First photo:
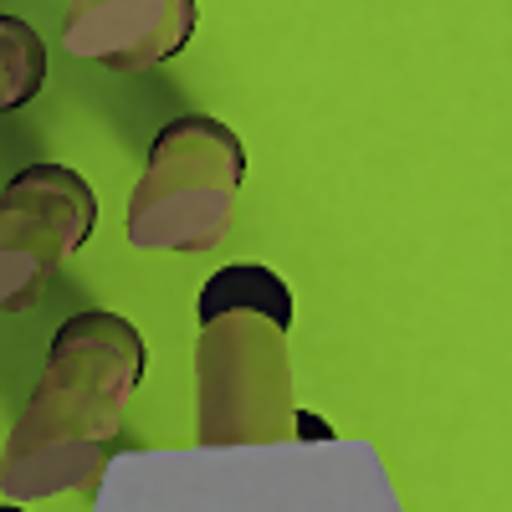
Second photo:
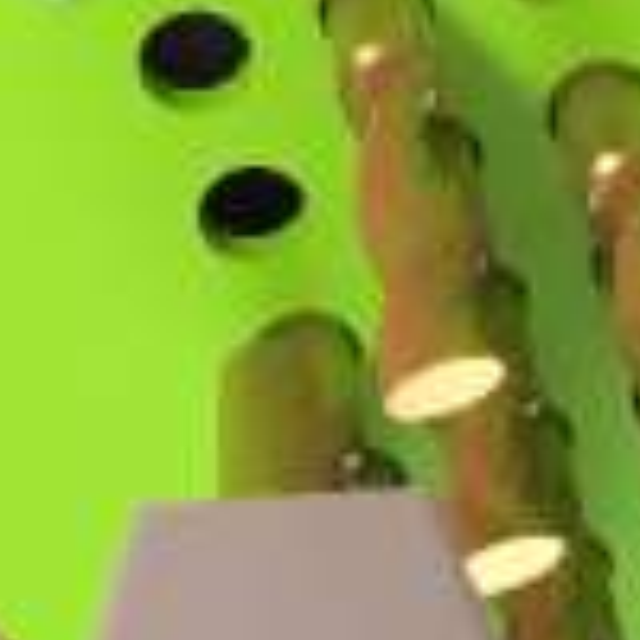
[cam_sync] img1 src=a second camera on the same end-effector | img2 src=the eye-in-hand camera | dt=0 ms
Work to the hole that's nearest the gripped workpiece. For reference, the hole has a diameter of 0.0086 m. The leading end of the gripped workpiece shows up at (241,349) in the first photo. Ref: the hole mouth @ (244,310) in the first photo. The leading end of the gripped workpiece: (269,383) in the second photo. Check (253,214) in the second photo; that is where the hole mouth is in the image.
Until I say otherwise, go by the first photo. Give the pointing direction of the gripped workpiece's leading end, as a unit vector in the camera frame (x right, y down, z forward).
[-0.05, -0.31, 0.95]
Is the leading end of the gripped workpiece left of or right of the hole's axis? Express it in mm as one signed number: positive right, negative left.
-0.1
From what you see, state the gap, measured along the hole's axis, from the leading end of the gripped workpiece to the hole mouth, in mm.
22.8
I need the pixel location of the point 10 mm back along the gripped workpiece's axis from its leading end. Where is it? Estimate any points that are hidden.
(244,398)
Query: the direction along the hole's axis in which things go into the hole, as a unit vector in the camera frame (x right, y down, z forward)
[-0.02, -0.09, 1.00]
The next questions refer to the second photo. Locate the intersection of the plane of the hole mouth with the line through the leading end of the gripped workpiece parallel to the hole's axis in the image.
(255,214)
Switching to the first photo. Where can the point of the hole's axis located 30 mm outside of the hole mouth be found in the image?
(243,364)
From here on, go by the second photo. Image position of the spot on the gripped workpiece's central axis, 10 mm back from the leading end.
(272,439)
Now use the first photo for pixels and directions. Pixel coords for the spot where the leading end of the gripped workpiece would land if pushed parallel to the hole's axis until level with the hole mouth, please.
(243,310)
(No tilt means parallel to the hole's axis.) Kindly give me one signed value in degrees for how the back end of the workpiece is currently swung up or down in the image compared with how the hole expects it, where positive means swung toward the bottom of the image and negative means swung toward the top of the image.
+13°
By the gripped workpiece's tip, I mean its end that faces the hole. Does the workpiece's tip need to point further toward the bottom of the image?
Yes
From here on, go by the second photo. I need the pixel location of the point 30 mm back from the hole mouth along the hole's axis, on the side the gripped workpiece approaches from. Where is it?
(272,444)
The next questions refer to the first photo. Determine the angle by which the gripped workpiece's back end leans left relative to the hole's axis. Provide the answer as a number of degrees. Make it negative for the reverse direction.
-2
